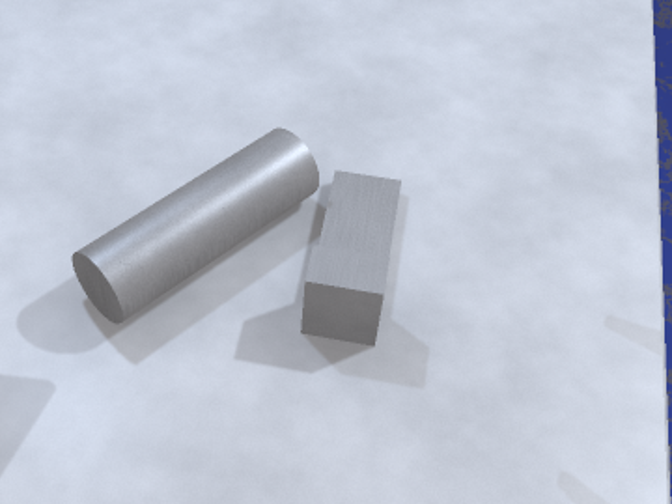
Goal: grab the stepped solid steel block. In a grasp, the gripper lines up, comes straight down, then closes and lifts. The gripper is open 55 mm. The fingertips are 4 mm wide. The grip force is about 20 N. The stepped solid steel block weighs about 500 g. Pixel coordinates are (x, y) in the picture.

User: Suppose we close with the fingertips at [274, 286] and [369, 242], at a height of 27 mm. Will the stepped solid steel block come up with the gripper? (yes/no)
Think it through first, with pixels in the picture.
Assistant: Way in: clear.
The fingers overlap it by 15 mm from their tips.
They meet a corner or a slope.
That's too steep for friction to hold.
Answer: no
